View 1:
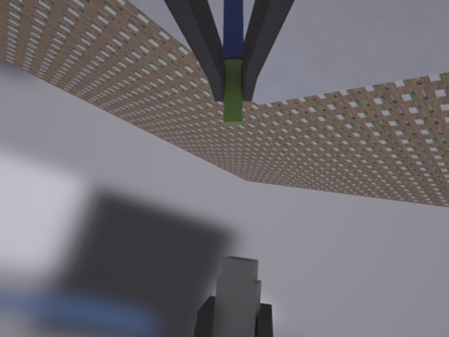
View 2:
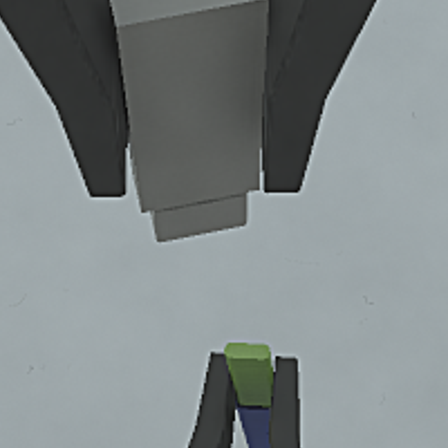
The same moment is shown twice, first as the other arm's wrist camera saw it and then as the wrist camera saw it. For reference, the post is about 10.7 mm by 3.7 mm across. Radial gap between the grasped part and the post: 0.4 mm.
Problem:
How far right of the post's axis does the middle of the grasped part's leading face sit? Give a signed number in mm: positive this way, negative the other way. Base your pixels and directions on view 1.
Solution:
4
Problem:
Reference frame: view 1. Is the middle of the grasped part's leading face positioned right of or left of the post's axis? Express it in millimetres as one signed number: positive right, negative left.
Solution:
4
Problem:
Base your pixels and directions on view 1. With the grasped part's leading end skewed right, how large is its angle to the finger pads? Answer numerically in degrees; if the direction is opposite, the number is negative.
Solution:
0
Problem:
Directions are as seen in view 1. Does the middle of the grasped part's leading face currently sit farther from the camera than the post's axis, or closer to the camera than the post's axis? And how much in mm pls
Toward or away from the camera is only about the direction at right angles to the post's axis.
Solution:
0 mm
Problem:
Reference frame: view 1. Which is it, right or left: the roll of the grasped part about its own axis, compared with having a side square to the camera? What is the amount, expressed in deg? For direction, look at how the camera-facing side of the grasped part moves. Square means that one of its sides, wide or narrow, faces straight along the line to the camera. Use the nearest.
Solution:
Left, 18 deg
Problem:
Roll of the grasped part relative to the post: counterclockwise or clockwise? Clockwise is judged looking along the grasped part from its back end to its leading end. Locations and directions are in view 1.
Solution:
Counterclockwise
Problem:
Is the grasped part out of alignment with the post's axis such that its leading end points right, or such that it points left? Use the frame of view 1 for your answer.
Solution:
Right
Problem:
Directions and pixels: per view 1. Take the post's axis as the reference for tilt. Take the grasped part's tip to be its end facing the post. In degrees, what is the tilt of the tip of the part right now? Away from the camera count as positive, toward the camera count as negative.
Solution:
-8°
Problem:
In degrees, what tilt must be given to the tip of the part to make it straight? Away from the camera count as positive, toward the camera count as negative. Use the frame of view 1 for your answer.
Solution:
+8°
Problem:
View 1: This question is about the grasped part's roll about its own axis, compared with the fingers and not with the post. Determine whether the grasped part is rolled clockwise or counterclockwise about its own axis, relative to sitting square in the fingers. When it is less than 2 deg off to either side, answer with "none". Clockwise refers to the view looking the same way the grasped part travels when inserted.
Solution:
Counterclockwise
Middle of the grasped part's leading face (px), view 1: (240, 258)
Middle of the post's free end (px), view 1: (233, 123)
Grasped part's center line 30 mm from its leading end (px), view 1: (235, 328)
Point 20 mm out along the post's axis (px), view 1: (233, 157)
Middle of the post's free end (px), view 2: (247, 350)
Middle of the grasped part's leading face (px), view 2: (197, 214)
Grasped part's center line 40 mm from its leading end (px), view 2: (189, 41)
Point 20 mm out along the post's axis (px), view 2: (240, 320)
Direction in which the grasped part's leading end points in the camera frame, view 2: [0.03, 0.33, 0.94]
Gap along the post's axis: 70 mm
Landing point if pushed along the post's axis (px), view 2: (232, 348)
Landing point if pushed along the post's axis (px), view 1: (239, 123)
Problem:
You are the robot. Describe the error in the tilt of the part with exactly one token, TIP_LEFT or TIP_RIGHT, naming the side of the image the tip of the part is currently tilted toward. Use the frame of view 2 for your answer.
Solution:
TIP_LEFT
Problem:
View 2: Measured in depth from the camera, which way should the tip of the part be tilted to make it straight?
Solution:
Away from the camera
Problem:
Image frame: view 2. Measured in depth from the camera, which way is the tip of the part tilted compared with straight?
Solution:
Toward the camera
